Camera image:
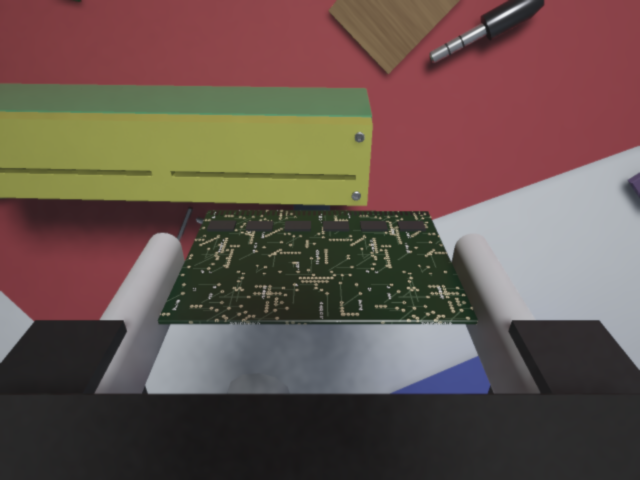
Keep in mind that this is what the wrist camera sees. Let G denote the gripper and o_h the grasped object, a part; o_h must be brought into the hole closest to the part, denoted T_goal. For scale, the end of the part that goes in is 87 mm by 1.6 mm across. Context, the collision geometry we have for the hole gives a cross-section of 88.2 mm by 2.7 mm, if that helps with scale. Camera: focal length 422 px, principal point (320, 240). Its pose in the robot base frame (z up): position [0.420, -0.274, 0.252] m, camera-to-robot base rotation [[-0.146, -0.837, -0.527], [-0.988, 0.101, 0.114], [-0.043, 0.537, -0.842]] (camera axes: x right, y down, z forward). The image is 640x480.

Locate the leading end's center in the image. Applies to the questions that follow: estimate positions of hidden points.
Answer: (318, 212)

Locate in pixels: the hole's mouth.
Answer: (262, 176)

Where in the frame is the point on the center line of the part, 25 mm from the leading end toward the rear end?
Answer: (318, 246)

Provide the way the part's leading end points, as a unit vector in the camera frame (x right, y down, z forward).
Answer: [0.00, -0.54, 0.84]

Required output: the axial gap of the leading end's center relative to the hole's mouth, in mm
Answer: 37.1

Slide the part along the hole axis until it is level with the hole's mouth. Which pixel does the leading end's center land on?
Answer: (321, 174)

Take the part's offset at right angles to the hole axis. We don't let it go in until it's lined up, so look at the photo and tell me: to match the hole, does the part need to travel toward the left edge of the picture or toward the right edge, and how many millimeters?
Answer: Toward the left edge, 27.0 mm

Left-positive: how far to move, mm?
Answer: 27.0 mm

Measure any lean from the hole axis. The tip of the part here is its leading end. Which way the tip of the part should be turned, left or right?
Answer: It should be turned to the right.

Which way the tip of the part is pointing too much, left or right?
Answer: It points too much to the left.

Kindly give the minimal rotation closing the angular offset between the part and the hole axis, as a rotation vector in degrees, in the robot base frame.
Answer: [-3, 0, 0]

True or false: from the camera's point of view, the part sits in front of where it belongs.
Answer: True

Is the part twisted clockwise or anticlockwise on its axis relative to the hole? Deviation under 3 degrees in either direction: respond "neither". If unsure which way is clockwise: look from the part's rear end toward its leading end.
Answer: neither

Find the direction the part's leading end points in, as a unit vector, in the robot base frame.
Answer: [0.01, 0.05, -1.00]

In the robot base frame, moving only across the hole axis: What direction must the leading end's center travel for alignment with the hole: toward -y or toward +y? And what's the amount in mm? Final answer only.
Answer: 28.1 mm +y

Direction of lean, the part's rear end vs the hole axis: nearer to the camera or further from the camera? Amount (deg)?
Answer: 1 degree nearer

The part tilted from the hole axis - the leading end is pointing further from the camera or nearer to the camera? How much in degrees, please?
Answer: 1 degree further

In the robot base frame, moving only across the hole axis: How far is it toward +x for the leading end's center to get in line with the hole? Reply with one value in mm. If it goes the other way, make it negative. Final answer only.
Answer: 2.7
